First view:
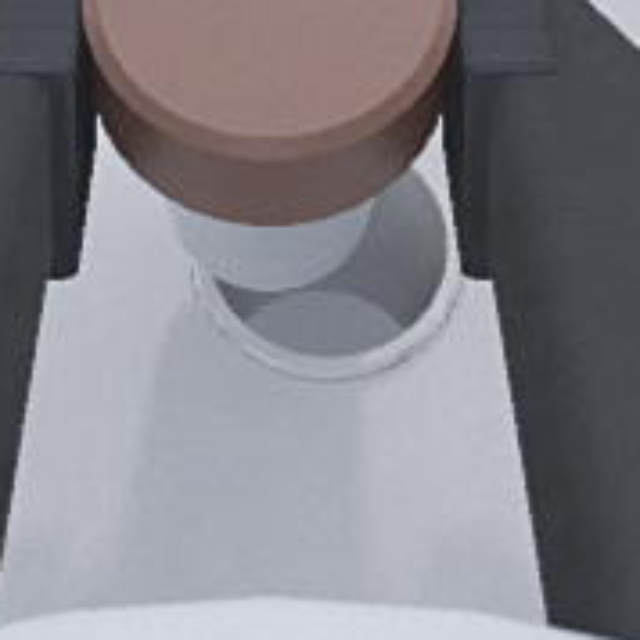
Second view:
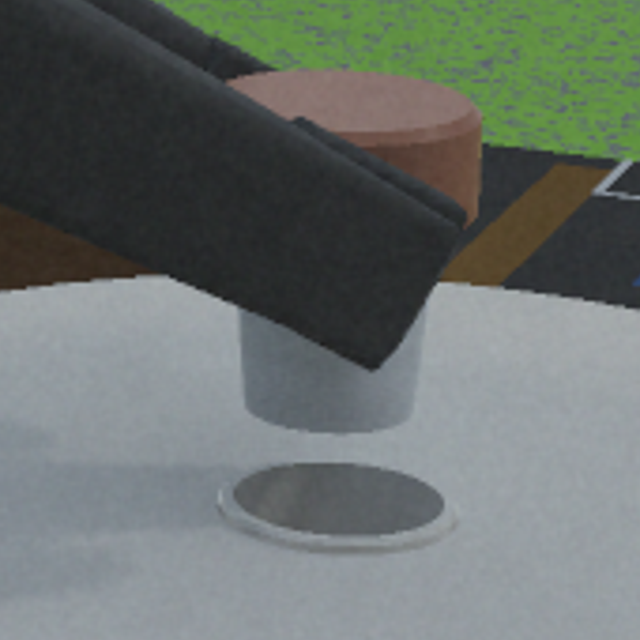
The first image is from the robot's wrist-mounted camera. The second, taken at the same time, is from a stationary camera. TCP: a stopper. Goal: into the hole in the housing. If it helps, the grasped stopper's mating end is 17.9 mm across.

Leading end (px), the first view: [269, 195]
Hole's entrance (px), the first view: [327, 241]
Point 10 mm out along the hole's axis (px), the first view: [330, 176]
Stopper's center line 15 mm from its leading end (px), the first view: [269, 89]
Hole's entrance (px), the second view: [338, 498]
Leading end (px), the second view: [328, 405]
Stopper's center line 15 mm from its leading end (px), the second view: [335, 245]
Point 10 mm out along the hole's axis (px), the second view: [343, 391]
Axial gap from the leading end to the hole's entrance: 7.2 mm
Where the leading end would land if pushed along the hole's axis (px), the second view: [325, 480]
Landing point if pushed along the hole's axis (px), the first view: [269, 240]
